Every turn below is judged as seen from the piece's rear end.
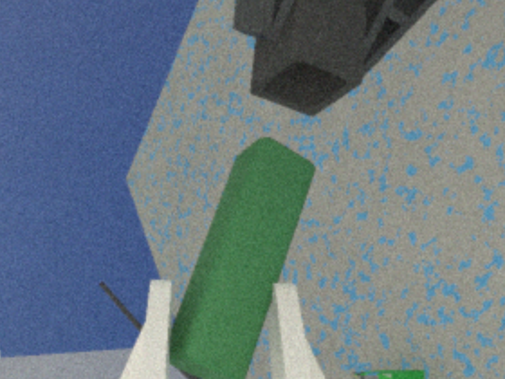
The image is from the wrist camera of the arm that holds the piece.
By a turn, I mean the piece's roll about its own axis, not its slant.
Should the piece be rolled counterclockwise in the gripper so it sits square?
Yes
